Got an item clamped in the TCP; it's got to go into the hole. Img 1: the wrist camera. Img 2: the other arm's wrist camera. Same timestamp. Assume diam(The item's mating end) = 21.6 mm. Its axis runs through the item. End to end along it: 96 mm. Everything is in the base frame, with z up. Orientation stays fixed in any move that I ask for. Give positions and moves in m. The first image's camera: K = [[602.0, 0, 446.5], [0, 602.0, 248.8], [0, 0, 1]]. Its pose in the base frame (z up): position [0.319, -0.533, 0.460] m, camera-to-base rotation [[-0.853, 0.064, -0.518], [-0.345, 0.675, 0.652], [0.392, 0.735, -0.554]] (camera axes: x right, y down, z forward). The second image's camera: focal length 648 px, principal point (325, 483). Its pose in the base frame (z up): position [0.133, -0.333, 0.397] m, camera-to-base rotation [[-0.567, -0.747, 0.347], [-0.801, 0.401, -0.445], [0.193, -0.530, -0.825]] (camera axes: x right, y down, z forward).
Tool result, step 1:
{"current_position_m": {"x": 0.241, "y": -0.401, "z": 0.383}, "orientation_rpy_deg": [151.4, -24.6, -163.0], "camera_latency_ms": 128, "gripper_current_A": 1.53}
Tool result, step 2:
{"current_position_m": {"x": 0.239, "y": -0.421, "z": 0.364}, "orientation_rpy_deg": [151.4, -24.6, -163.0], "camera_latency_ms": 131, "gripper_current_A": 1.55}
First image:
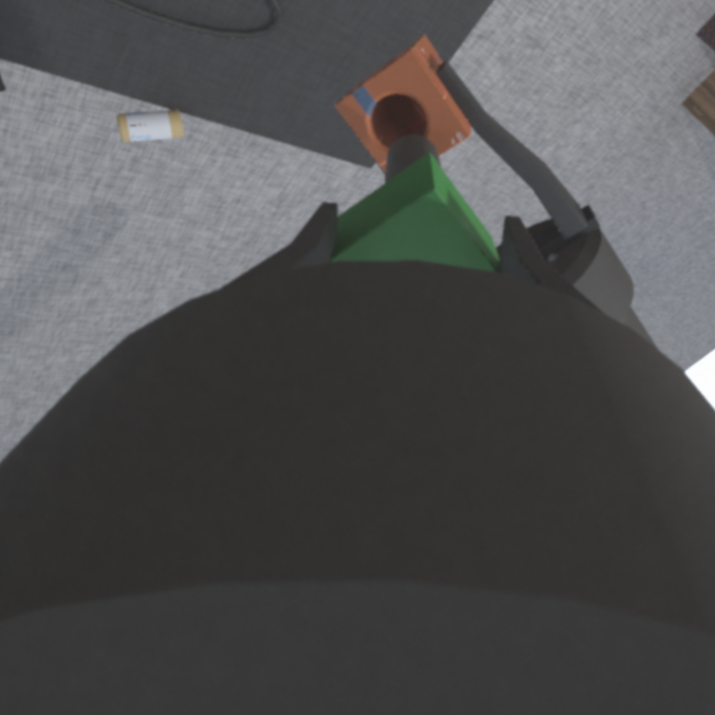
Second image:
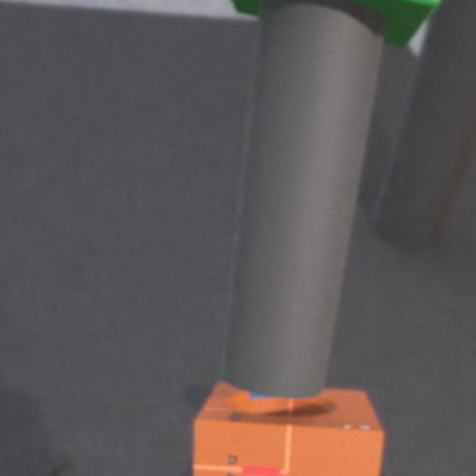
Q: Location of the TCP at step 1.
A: {"x": 0.241, "y": -0.401, "z": 0.383}

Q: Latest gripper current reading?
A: 1.55 A

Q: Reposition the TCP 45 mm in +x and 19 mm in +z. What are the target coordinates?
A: {"x": 0.284, "y": -0.421, "z": 0.383}

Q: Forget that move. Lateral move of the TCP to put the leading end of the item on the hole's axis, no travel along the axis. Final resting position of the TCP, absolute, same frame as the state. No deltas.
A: {"x": 0.247, "y": -0.430, "z": 0.355}
